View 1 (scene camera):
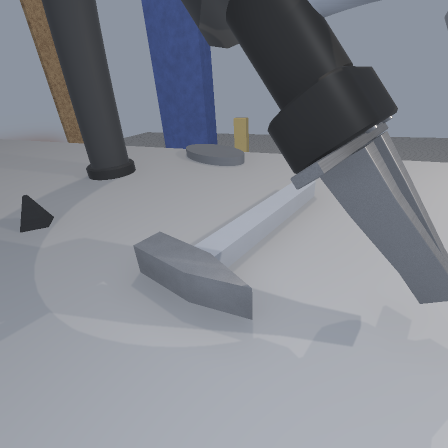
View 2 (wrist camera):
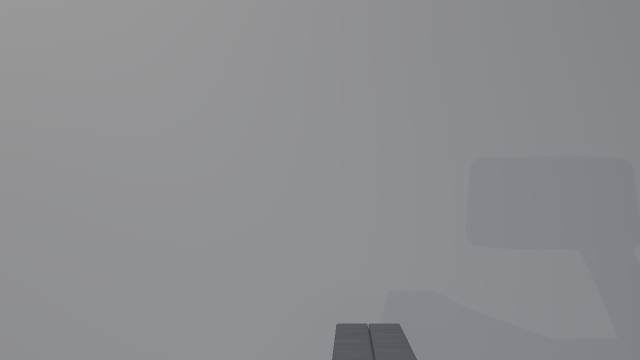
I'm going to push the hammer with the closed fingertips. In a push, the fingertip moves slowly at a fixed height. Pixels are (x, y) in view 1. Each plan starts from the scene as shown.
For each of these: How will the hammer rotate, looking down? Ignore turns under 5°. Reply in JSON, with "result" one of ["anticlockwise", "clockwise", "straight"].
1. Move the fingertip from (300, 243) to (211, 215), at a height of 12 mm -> {"result": "anticlockwise"}
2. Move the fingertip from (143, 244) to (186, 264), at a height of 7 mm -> {"result": "straight"}
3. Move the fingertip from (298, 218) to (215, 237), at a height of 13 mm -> {"result": "anticlockwise"}
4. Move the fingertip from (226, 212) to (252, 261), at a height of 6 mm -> {"result": "clockwise"}
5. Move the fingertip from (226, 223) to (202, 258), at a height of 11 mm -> {"result": "clockwise"}
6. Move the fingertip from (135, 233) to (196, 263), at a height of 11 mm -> {"result": "straight"}
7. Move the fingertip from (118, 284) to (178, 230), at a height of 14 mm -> {"result": "clockwise"}
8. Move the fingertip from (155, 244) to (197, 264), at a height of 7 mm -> {"result": "straight"}
